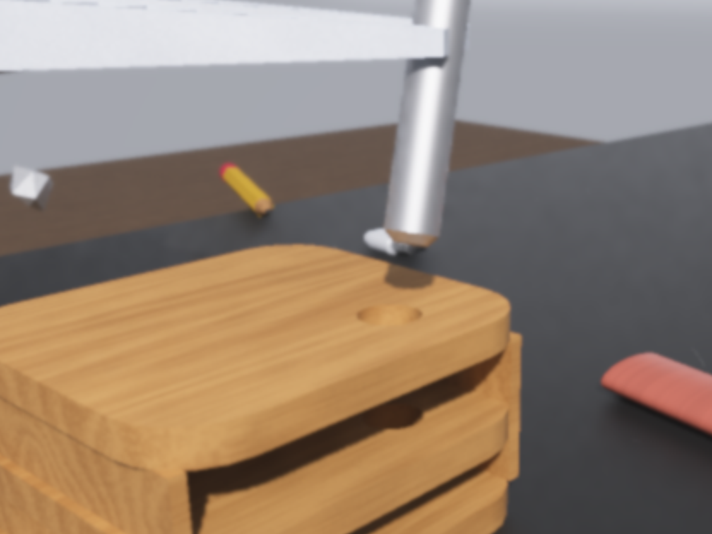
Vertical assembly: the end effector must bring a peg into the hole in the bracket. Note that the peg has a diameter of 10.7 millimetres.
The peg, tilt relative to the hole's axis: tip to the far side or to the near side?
near side
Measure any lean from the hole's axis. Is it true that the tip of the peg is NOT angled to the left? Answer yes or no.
no
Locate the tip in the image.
(410, 243)
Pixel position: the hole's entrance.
(389, 314)
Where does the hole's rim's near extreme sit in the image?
(389, 325)
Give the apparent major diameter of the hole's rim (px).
65 px
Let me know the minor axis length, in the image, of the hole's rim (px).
21 px
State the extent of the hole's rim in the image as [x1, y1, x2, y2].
[356, 304, 422, 325]
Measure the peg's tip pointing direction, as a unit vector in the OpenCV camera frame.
[-0.13, 0.99, -0.01]
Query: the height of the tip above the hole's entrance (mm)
14.8 mm
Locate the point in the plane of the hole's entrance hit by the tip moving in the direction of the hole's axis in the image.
(411, 316)
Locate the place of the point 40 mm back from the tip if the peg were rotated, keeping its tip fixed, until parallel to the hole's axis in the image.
(406, 29)
